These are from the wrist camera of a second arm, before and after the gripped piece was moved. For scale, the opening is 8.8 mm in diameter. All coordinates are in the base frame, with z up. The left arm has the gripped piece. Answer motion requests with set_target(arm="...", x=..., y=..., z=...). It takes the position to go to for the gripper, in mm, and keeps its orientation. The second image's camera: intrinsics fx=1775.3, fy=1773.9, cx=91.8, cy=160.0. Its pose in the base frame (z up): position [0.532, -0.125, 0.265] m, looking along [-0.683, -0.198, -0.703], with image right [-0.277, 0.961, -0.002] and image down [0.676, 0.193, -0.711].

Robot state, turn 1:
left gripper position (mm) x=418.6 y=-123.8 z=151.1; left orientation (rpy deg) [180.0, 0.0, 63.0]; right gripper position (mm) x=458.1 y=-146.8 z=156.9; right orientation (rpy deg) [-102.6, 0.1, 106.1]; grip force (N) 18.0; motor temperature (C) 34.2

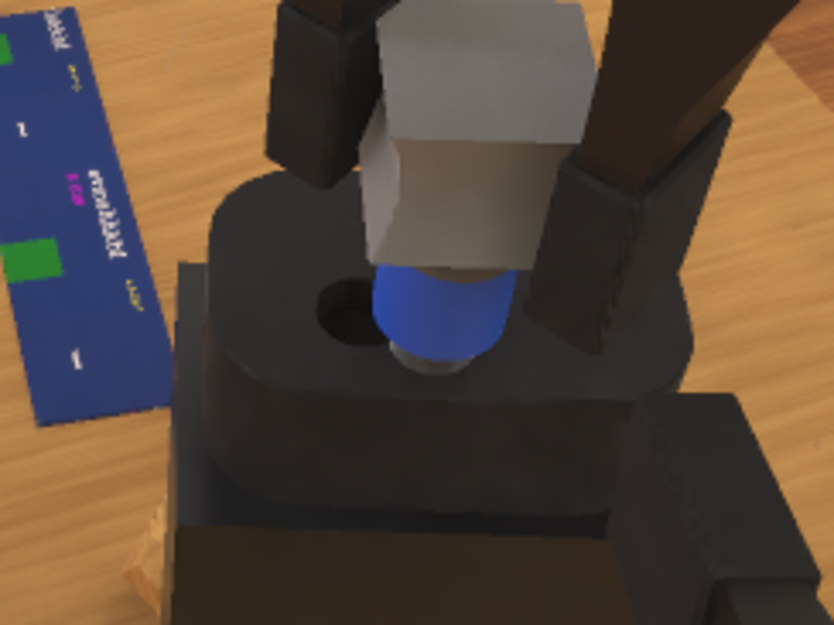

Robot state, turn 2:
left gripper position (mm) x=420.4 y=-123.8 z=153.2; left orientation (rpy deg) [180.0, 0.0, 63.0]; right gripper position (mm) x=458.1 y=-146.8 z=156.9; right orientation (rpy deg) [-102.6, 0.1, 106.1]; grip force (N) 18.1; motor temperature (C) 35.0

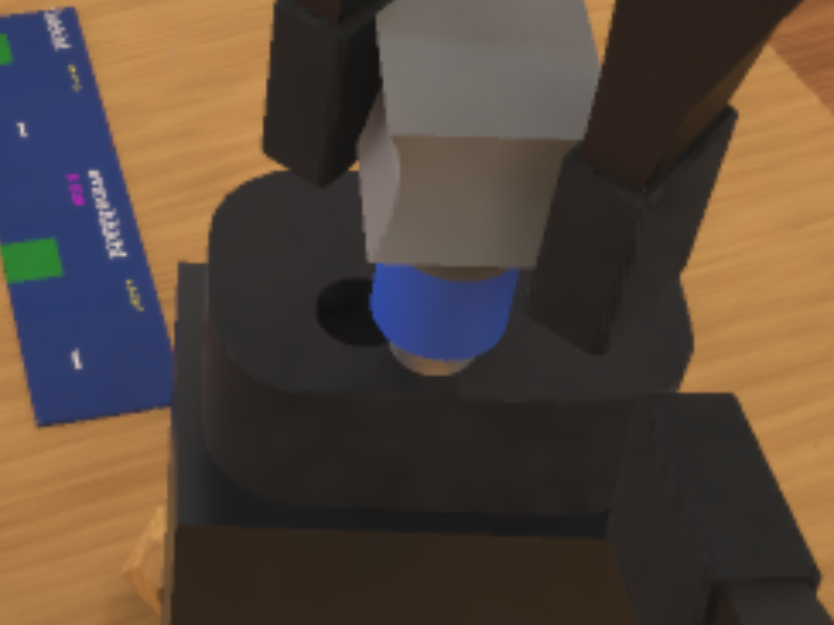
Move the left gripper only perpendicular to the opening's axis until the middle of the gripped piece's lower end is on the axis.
set_target(arm="left", x=416.4, y=-130.9, z=153.2)
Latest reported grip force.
18.1 N
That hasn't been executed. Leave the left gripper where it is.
set_target(arm="left", x=420.4, y=-123.8, z=153.2)
